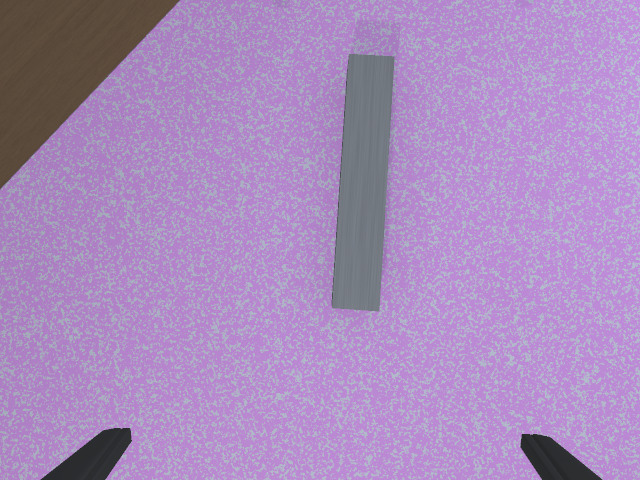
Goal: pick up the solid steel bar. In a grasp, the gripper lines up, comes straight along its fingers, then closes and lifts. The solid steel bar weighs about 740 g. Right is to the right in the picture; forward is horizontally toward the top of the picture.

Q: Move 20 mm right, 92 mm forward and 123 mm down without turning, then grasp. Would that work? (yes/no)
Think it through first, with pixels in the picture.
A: Open fingertips: (272, 182) and (446, 183)
Their height above the table: 19 mm
Way in: clear.
The fingers overlap it by 6 mm from their tips.
Width at the pads: 26 mm
Once gripped, the pads press on it head-on.
Weight: about 740 g
Center of mass: (361, 184)
The pads can hold that.
Answer: yes

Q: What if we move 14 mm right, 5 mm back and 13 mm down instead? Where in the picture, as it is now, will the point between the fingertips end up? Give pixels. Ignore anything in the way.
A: (372, 436)

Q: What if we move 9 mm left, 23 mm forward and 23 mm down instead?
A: (297, 331)

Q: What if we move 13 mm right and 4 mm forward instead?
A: (372, 422)

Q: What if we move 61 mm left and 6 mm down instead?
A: (107, 425)
